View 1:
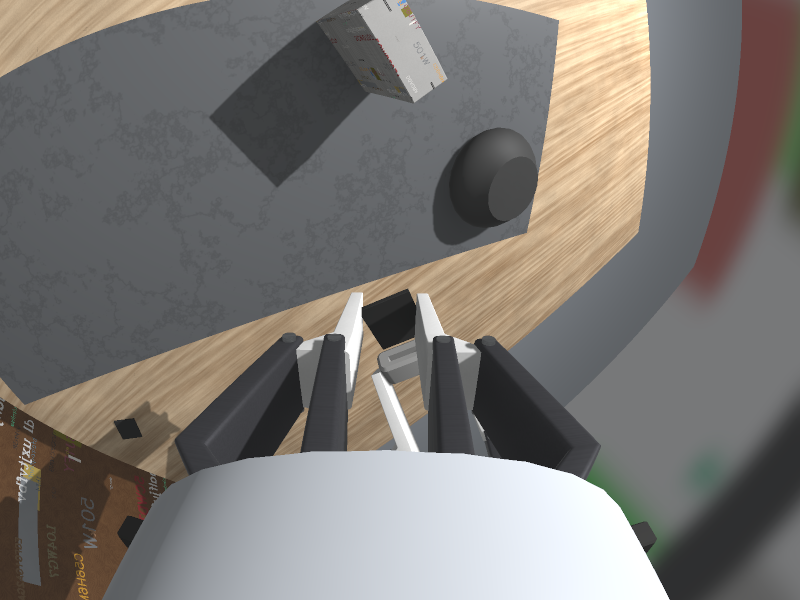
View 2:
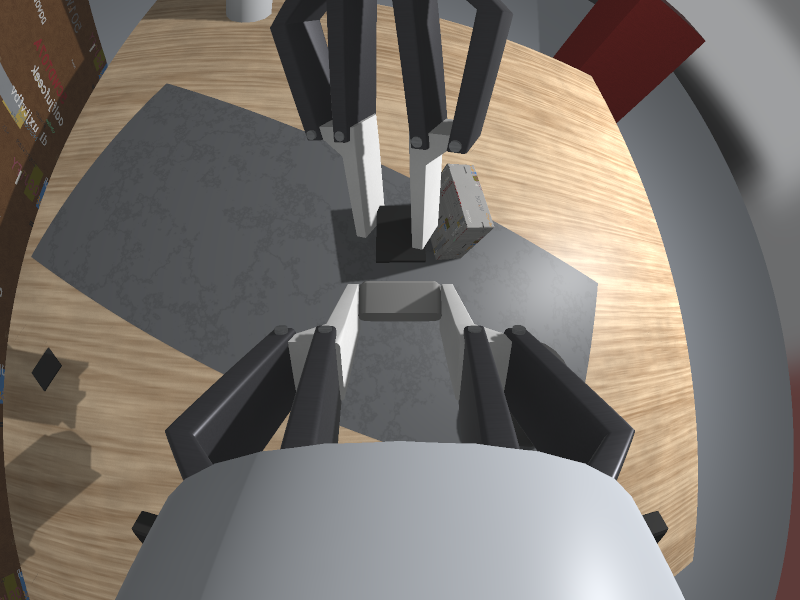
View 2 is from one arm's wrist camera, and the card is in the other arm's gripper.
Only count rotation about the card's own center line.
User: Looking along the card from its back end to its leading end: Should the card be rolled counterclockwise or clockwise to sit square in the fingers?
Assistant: Clockwise
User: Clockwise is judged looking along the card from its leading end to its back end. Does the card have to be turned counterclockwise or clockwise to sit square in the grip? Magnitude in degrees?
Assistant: Counterclockwise, 13.4°
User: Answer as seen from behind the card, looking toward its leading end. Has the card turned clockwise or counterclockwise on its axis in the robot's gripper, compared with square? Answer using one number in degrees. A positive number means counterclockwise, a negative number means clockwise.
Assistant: 13.4
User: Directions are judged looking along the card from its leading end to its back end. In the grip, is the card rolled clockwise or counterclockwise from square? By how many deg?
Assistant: Clockwise, 13.4°
